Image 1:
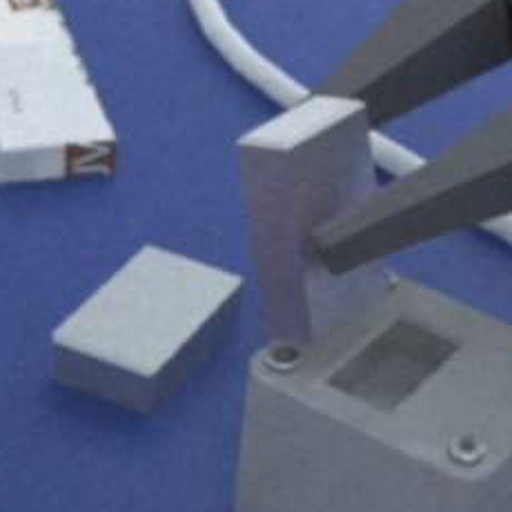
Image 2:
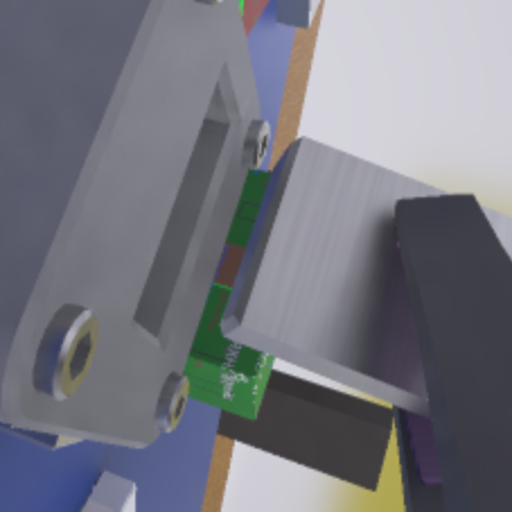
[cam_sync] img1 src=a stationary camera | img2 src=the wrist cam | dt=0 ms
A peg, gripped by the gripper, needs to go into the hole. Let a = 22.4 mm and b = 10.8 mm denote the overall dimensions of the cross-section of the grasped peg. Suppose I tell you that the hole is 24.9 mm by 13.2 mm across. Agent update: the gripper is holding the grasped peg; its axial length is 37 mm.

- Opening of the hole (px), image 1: [395, 359]
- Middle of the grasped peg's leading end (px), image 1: [328, 316]
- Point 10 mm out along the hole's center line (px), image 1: [402, 312]
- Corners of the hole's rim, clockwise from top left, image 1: [324, 378], [400, 312], [462, 341], [388, 410]
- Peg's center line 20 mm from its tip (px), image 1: [314, 211]
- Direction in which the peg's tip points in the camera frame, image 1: [0.10, 0.95, 0.29]
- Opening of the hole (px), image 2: [194, 209]
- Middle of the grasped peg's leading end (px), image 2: [255, 233]
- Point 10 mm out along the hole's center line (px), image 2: [290, 236]
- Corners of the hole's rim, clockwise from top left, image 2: [223, 71], [238, 126], [166, 341], [136, 317]
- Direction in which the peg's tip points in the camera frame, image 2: [-0.93, -0.36, 0.03]
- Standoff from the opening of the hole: 4.4 mm
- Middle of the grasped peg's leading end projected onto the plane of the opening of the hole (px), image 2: [219, 223]
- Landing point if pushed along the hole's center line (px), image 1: [326, 337]
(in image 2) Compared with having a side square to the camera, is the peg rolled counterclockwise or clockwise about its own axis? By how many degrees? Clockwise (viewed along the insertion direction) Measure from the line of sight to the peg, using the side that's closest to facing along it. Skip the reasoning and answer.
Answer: 16.6° clockwise
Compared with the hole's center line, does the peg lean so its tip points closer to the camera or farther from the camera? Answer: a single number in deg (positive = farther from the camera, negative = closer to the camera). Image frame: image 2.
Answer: -16.0
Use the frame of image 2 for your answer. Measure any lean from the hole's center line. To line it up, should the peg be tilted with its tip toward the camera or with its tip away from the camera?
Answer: Tilt it 16.0° with its tip away from the camera.
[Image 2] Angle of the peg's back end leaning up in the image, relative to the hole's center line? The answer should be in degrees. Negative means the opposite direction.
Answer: -5.7
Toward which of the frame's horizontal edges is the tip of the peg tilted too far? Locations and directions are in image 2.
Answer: Toward the top edge
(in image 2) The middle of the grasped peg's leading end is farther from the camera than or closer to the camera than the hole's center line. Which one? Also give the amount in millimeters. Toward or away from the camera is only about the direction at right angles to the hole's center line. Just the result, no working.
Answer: 13.1 mm farther
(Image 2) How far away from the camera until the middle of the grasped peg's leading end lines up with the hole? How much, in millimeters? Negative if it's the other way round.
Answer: -13.1
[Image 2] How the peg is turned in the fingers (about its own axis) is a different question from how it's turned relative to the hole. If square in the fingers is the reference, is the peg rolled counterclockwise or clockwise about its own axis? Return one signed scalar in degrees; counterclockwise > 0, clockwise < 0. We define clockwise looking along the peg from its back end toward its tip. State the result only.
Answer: 21.7
